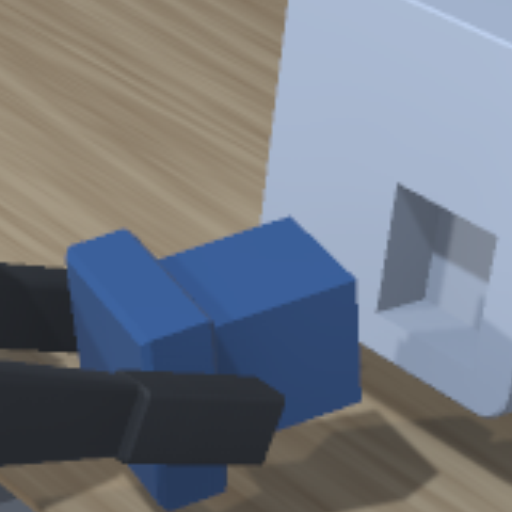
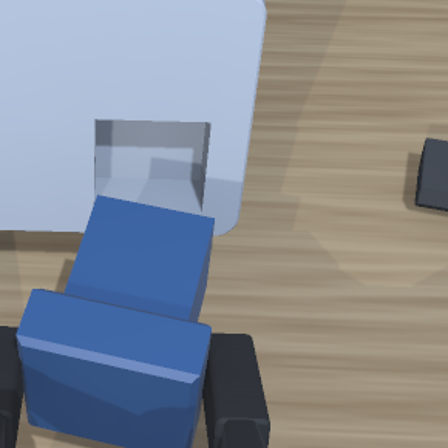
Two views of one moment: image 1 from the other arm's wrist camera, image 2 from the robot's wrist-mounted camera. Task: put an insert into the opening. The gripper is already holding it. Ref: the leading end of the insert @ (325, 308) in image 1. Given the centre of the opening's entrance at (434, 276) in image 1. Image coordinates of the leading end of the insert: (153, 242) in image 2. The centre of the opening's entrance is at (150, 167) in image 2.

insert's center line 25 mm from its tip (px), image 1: (155, 366)
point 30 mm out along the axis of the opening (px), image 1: (267, 323)
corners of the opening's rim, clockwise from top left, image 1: (397, 182), (497, 236), (472, 370), (376, 313)
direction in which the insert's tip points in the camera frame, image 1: [0.92, -0.34, 0.18]
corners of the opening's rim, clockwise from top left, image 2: (95, 119), (211, 122), (201, 212), (93, 209)
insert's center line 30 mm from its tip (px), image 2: (107, 398)
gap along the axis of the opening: 20.2 mm
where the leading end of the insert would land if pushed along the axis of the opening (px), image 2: (152, 167)
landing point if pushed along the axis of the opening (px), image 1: (436, 277)

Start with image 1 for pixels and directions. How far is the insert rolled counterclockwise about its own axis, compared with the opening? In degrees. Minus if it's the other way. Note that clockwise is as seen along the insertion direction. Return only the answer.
0

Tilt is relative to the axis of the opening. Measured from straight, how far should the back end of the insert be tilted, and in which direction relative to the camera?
18°, toward the camera

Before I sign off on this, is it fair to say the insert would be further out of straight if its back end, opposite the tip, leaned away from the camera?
Yes

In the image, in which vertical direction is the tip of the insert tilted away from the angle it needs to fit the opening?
Up

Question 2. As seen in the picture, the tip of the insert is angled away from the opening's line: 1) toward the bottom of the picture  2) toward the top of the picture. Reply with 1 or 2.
2

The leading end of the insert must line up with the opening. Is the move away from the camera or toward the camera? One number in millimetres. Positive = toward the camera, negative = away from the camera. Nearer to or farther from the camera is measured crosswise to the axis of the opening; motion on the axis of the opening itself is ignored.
-0.3
